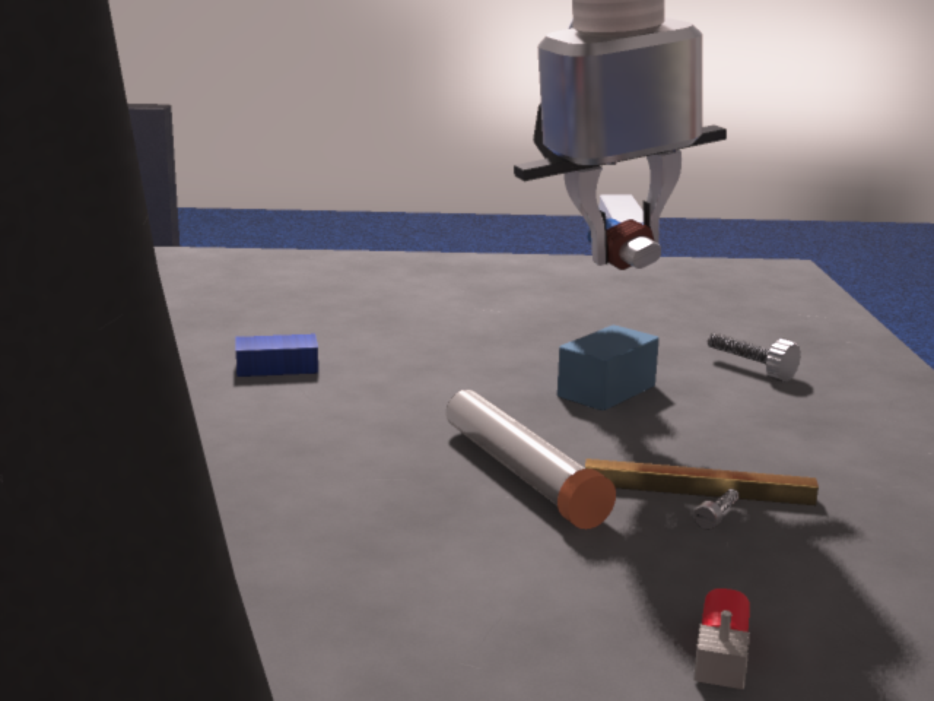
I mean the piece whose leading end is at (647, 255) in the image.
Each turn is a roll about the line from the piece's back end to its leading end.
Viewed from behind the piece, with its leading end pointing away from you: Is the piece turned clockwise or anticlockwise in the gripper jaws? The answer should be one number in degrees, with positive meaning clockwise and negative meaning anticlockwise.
13
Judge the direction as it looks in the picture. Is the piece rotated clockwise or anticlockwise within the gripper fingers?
anticlockwise
